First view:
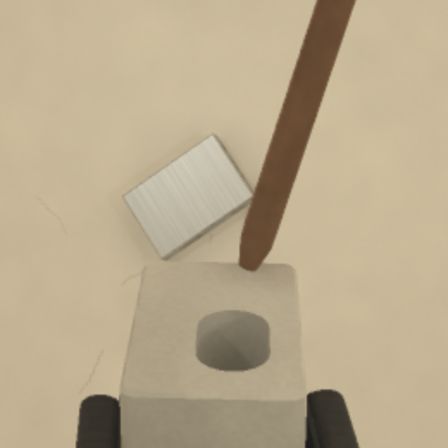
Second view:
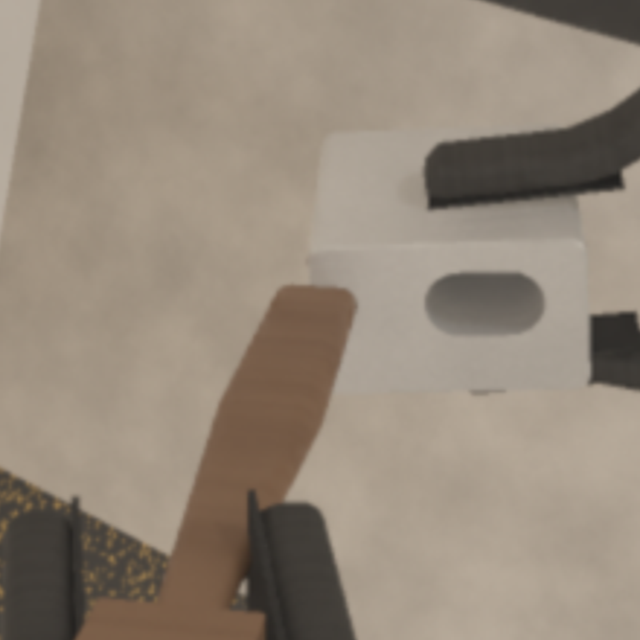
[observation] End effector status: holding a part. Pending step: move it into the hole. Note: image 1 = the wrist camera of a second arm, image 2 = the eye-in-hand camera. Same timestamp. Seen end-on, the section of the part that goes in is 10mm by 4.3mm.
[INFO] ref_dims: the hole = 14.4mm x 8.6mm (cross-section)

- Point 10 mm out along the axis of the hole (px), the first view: [233, 262]
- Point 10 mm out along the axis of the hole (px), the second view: [487, 344]
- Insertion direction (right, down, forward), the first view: [0.00, 0.94, 0.35]
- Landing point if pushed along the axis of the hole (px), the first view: [249, 265]

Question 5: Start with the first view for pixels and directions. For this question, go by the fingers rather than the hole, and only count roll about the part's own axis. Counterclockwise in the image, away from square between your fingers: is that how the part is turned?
No

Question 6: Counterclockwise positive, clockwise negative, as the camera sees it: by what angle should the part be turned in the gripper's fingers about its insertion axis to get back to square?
3°
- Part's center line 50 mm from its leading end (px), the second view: [275, 401]
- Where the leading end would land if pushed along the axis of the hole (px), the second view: [318, 294]
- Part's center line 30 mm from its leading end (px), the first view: [318, 52]

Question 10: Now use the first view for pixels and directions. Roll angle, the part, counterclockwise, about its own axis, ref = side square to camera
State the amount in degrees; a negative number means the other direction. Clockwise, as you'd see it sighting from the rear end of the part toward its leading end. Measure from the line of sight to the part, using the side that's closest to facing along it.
3
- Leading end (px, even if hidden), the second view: [318, 296]
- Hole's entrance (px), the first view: [232, 339]

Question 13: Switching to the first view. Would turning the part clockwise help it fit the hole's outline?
No.

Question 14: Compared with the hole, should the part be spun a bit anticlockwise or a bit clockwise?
anticlockwise

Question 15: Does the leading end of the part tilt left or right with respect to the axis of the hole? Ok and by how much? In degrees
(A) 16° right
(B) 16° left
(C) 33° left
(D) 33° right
B

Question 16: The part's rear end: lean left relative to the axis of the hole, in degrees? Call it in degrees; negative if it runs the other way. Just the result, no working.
-16
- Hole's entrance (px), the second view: [484, 304]
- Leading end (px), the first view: [249, 261]

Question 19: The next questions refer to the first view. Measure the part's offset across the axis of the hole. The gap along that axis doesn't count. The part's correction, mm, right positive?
-1.9 mm

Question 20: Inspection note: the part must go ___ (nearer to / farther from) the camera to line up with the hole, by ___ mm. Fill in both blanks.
Nearer to, 19.9 mm

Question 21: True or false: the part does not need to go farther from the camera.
True
